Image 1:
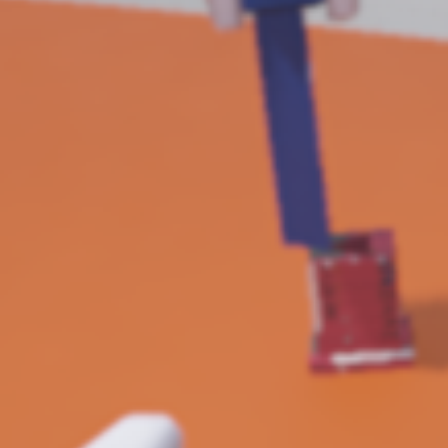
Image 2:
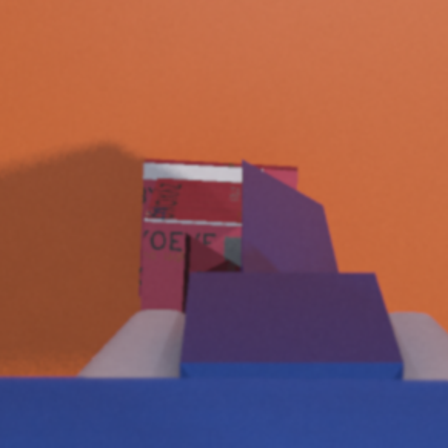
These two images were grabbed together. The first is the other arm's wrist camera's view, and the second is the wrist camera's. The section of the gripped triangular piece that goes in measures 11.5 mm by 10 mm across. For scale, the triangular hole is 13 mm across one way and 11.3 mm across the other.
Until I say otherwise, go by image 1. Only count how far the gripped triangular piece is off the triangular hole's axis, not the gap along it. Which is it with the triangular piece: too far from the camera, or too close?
Too close to the camera, 11.9 mm.

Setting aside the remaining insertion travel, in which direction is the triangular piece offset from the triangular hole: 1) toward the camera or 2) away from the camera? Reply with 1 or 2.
1

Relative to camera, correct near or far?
Far

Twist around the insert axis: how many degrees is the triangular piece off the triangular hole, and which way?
3°, counterclockwise

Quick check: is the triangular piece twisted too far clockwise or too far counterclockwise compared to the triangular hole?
counterclockwise

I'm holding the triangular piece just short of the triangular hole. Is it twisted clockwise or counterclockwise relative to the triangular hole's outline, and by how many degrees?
Counterclockwise, 3 degrees.

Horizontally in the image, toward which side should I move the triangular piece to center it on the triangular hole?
The right.
